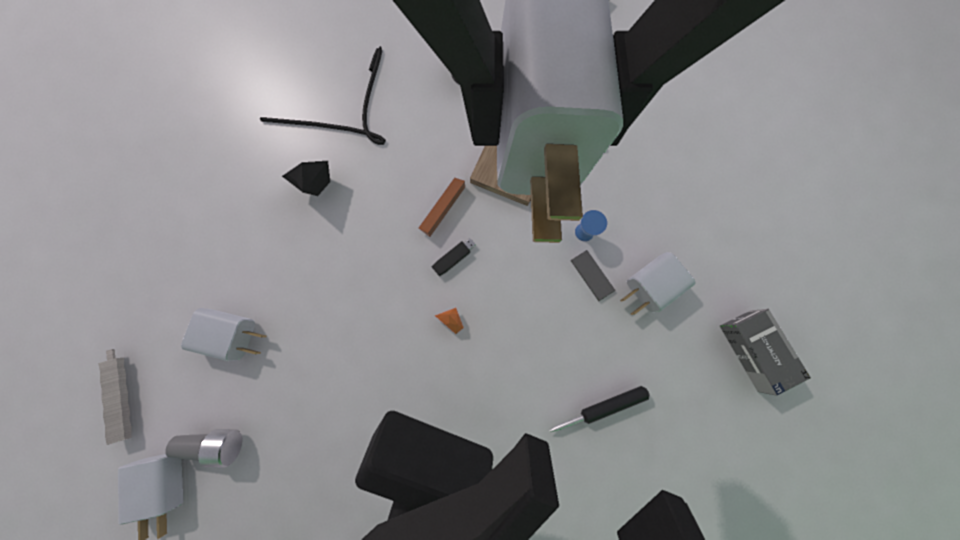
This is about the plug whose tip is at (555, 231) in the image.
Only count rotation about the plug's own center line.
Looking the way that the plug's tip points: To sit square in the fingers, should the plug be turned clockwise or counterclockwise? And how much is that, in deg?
Clockwise, 5°
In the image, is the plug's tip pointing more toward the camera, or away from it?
Toward
